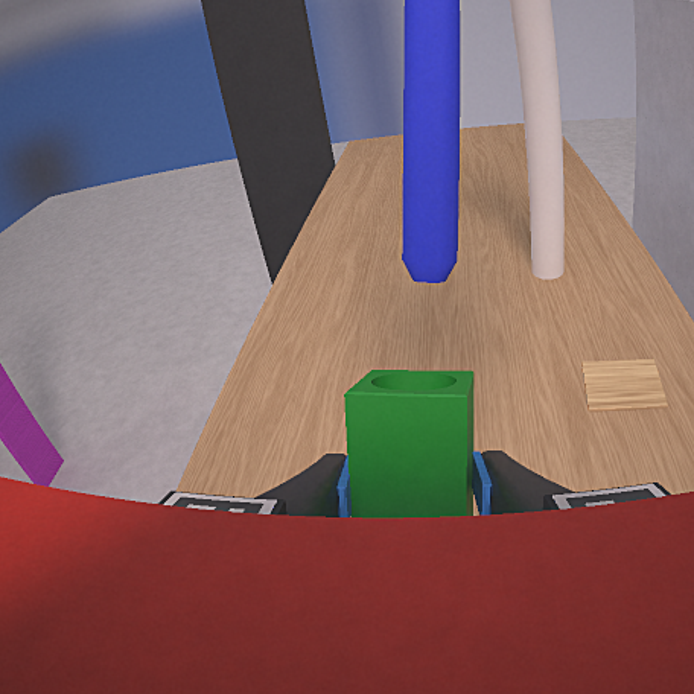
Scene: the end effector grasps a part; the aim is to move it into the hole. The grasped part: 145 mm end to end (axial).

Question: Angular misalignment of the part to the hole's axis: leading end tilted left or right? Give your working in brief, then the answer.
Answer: Leading end at (429, 280)
30 mm back along its center line: (431, 122)
If it were straight, that would be at (424, 126)
The difference has a component of 6.4 px right
At about 5.24 px/mm, that's 6.4 / 5.24 = 1.2 mm
Its back end leans asin(1.2 / 30) = 2° that way, so its leading end points left
Final answer: Left
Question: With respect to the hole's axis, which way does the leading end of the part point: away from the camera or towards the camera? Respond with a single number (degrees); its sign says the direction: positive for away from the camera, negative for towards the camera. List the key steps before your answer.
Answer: Leading end at (429, 280)
30 mm back along its center line: (431, 122)
If it were straight, that would be at (424, 126)
The difference has a component of 5.1 px towards the camera
At about 1.22 px/mm, that's 5.1 / 1.22 = 4.2 mm
Its back end leans asin(4.2 / 30) = 8° that way, so its leading end points away from the camera
Final answer: 8
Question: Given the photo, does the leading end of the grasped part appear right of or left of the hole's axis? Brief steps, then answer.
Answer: Leading end at (429, 280), hole at (413, 381)
Gap along the axis ≈ 19.9 mm
Pushed straight in, it lands at (431, 381)
Its miss has a component of 17.5 px right
Scale that way ≈ 5.08 px/mm
Offset = 17.5 / 5.08 = 3.4 mm
Final answer: Right
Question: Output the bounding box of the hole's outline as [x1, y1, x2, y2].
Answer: [371, 372, 456, 390]
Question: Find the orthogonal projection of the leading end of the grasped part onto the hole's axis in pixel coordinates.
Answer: (411, 280)
